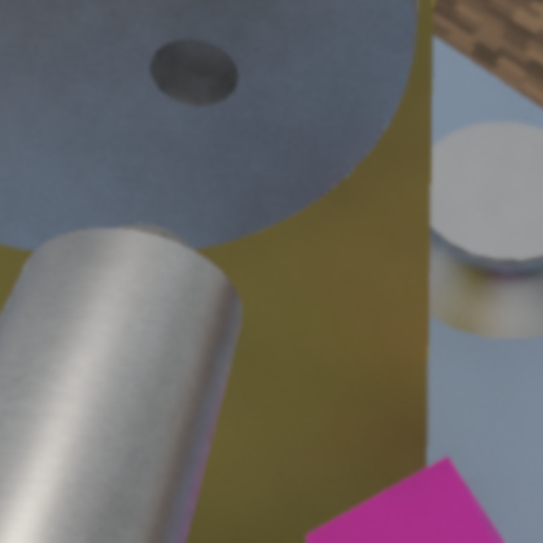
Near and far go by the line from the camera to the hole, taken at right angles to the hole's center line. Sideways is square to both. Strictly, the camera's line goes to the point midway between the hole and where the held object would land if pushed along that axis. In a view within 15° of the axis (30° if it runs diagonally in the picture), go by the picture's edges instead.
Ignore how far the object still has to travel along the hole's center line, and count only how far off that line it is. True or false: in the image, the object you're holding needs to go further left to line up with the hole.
True
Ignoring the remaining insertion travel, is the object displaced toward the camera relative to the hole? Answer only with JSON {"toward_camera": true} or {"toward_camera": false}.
{"toward_camera": false}
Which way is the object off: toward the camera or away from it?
Away from the camera, 4 mm.
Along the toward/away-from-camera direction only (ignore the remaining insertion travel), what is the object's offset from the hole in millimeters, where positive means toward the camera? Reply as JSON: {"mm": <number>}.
{"mm": -4}
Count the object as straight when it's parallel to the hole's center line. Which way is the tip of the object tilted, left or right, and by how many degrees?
Right, 2 degrees
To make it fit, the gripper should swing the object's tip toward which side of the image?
Left
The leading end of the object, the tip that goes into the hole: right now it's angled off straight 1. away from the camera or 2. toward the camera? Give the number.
2
